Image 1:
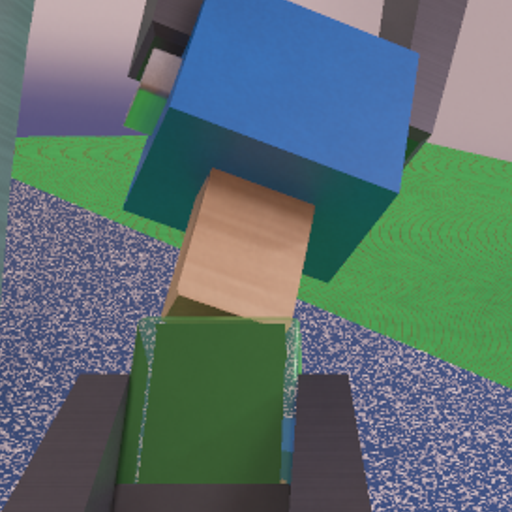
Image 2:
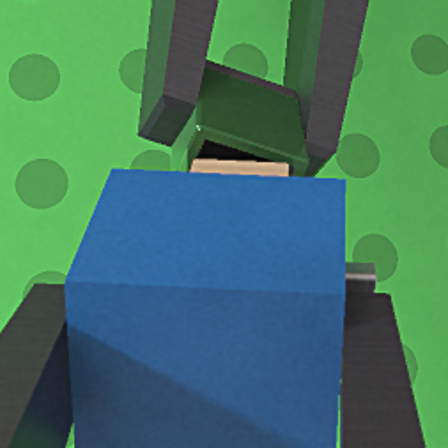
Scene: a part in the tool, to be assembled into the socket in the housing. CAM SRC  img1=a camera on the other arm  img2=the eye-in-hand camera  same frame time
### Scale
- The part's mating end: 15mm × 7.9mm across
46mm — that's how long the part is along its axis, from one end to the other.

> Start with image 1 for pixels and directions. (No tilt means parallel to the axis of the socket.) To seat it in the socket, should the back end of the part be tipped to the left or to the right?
left
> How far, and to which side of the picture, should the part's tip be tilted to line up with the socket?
9° to the right
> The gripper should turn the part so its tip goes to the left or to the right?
So the tip goes to the right.
